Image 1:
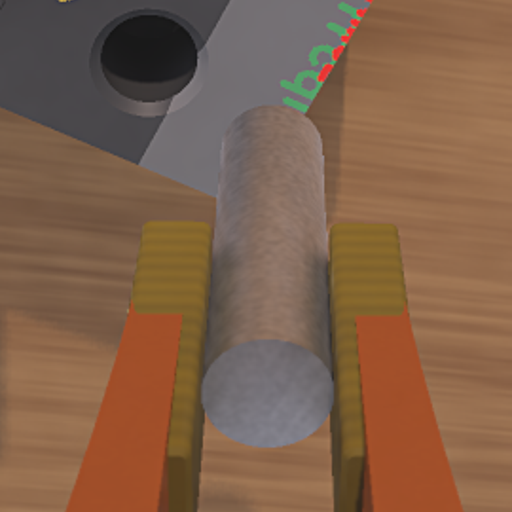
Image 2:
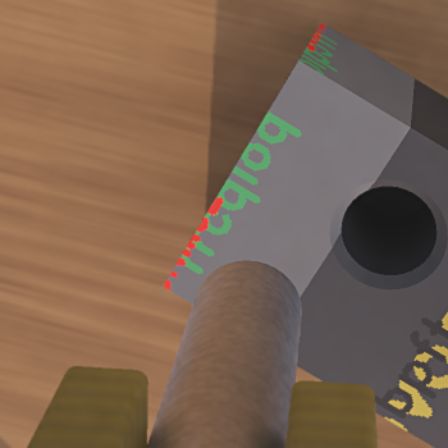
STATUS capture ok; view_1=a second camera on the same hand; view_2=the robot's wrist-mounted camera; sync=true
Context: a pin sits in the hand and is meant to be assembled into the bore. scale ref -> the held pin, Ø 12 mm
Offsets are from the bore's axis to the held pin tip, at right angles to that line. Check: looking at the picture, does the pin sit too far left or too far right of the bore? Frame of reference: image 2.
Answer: Too far left

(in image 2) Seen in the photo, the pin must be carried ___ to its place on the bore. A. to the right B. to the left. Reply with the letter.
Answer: A

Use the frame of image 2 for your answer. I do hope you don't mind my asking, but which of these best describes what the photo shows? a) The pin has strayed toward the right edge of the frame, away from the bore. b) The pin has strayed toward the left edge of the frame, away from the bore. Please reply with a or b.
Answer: b

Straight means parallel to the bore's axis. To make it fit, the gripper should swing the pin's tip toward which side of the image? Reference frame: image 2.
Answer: Right
